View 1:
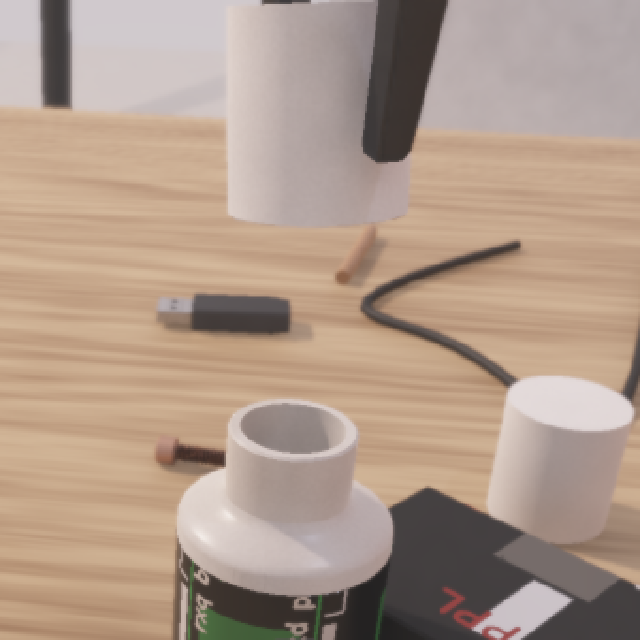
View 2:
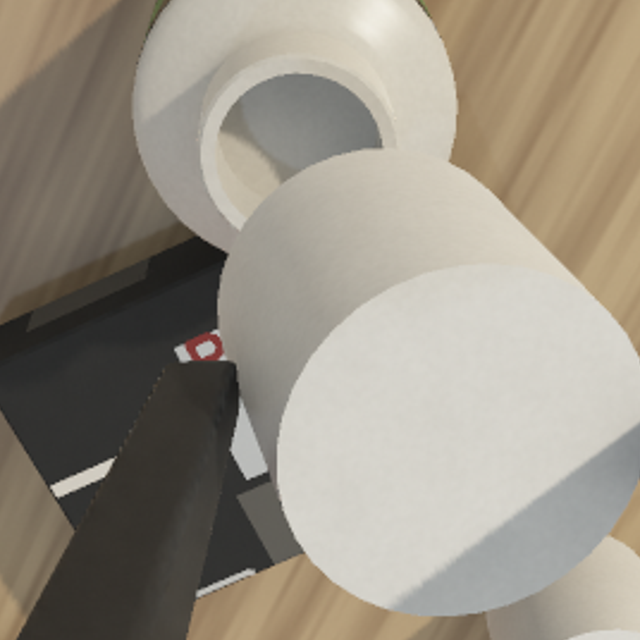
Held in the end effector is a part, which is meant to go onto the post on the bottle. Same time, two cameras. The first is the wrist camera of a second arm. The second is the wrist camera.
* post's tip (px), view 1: (293, 427)
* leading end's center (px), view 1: (317, 212)
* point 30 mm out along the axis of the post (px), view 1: (308, 262)
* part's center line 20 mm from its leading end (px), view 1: (320, 83)
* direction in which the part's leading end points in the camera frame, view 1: [0.03, 0.93, 0.37]
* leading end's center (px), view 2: (375, 302)
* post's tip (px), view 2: (299, 156)
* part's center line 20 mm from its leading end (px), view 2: (429, 387)
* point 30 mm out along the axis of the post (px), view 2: (306, 243)
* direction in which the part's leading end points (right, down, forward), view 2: [-0.25, -0.41, 0.88]
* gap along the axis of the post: 36.2 mm
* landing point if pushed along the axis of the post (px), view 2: (354, 188)
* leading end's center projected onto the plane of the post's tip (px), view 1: (298, 409)
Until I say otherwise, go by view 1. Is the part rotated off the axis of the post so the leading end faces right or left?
right
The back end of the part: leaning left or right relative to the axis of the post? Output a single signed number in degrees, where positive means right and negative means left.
-4
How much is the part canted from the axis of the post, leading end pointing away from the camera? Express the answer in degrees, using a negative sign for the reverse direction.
-8
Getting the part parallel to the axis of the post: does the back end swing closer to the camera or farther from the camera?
closer
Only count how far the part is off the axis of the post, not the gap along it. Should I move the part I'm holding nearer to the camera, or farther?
I should move it nearer.
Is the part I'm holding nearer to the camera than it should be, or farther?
It's farther than it should be.
